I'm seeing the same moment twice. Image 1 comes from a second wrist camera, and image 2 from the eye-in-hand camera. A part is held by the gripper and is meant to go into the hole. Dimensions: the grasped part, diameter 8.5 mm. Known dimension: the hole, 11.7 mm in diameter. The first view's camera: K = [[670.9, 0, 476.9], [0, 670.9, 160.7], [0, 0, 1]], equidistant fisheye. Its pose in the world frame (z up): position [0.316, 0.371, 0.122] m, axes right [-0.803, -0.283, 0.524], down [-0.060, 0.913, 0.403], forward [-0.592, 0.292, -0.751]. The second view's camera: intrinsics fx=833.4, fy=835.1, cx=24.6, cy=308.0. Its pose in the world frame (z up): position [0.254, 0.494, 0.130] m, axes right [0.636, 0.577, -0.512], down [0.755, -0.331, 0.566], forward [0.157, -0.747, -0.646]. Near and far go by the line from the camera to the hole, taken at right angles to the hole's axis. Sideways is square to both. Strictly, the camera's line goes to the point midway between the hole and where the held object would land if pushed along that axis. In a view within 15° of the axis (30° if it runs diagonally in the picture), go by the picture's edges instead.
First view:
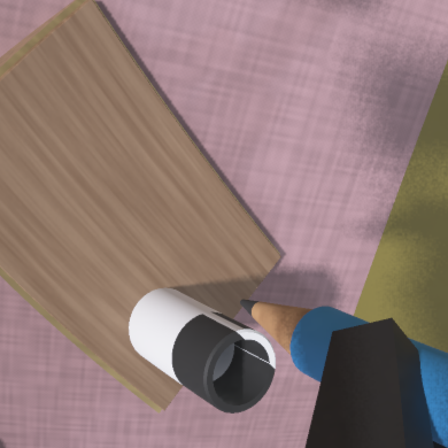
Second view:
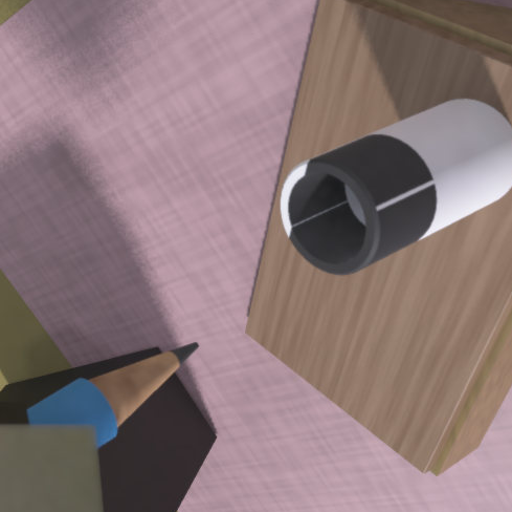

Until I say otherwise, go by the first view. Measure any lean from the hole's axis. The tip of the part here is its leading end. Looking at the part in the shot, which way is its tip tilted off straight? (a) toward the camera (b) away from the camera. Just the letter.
b

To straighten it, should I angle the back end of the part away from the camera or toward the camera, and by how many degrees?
Away from the camera, 4 degrees

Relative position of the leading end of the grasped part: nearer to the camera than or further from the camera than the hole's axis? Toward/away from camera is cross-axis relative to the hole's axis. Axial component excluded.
nearer

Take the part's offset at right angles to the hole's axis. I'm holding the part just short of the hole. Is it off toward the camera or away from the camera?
It's off toward the camera.

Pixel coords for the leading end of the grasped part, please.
(242, 302)

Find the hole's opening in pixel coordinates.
(242, 372)

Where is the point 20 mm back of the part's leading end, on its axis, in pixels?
(333, 347)

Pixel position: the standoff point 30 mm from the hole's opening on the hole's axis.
(373, 442)

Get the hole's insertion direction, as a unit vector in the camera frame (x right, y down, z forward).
[-0.81, -0.11, 0.57]

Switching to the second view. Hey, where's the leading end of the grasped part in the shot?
(196, 344)

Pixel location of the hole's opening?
(325, 218)

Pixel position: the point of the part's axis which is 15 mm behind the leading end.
(110, 398)

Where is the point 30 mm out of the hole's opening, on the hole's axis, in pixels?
(130, 308)

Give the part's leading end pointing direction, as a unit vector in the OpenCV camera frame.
[0.81, -0.44, 0.40]

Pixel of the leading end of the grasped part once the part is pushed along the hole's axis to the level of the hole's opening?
(265, 309)

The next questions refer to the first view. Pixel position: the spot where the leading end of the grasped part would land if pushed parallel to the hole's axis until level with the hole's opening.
(194, 279)
